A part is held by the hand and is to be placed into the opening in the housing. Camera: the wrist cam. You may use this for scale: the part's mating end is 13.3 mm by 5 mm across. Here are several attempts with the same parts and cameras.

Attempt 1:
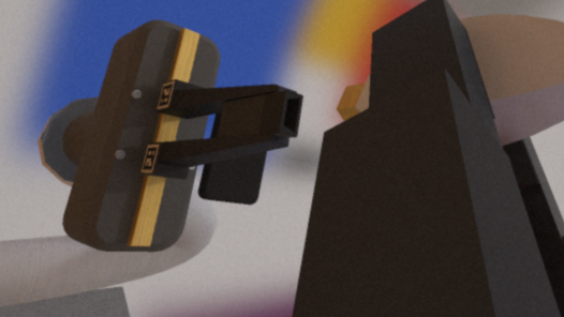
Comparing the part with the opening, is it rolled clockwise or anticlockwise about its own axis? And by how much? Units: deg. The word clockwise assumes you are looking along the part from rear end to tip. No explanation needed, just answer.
20 deg clockwise

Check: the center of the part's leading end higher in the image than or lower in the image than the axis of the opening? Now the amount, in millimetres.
1.7 mm higher

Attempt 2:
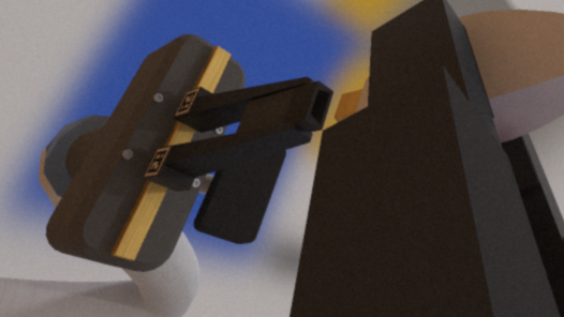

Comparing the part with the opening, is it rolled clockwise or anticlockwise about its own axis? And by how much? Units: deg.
3 deg clockwise

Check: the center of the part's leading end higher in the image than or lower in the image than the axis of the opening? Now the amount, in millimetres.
3.4 mm lower

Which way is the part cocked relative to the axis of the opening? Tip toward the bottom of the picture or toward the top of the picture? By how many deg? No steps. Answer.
0 deg

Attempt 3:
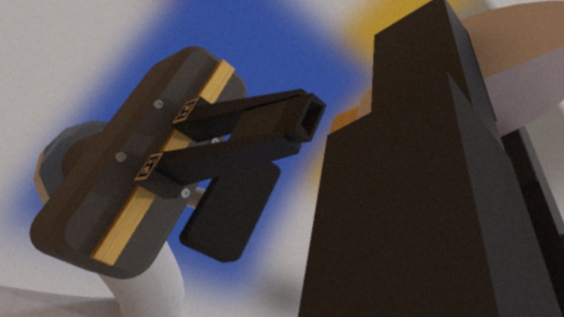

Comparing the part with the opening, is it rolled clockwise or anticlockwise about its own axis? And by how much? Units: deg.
6 deg clockwise

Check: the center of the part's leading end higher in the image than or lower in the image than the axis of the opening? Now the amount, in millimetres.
6.8 mm lower

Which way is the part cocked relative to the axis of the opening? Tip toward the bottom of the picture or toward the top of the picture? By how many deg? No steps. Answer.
9 deg down

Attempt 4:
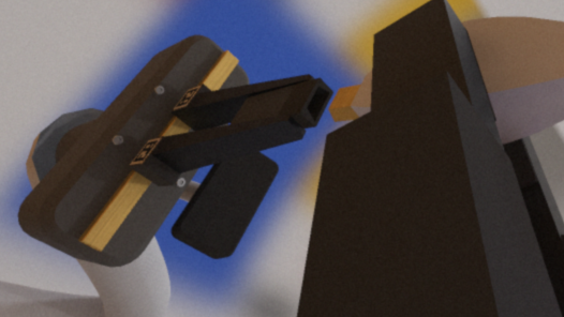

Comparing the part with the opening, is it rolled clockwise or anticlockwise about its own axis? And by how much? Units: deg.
2 deg clockwise

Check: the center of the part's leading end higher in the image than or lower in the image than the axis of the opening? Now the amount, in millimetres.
2.0 mm lower

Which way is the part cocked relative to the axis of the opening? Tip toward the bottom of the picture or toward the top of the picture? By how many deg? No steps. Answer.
2 deg up

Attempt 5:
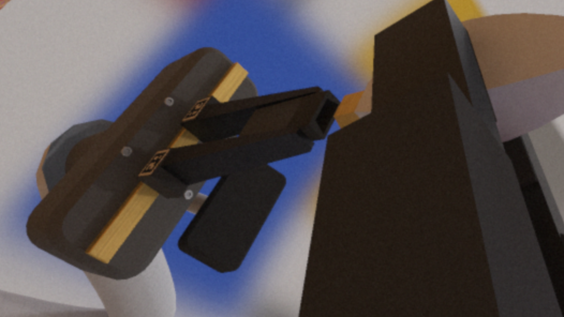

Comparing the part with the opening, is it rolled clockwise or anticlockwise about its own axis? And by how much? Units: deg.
0 deg

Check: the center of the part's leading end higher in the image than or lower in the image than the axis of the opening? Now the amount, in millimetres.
0.0 mm

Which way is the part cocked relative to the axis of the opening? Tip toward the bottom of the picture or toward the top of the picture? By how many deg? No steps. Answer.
0 deg

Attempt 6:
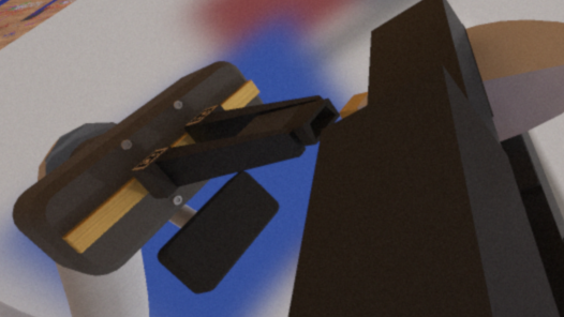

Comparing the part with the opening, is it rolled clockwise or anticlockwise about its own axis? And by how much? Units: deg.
2 deg anticlockwise

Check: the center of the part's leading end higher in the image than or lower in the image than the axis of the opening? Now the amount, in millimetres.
2.1 mm higher

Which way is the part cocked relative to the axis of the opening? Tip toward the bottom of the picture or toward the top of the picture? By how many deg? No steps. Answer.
1 deg up

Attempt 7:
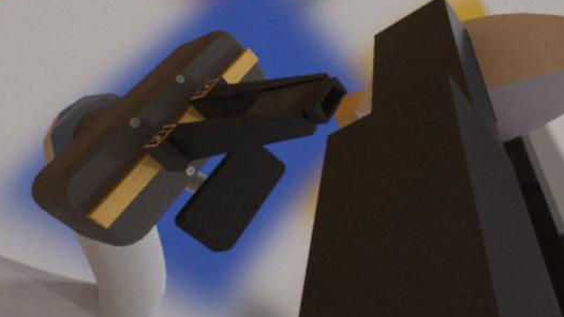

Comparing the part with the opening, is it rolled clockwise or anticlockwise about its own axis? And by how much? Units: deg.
4 deg anticlockwise

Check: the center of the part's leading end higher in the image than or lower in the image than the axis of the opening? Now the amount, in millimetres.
4.5 mm lower

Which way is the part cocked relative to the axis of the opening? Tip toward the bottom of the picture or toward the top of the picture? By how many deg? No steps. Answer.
3 deg down

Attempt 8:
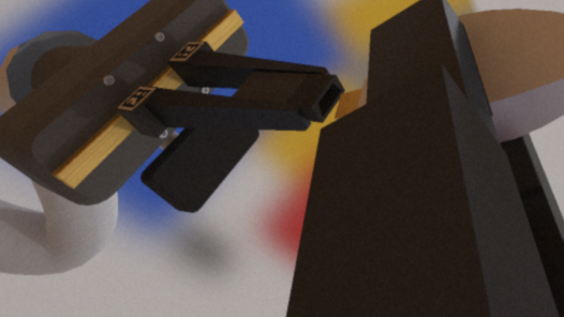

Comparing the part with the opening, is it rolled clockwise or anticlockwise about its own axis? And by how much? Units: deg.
15 deg anticlockwise

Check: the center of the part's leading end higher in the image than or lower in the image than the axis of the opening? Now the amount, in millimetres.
3.6 mm lower

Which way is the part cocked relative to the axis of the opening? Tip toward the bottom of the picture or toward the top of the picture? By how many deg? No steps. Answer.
13 deg down
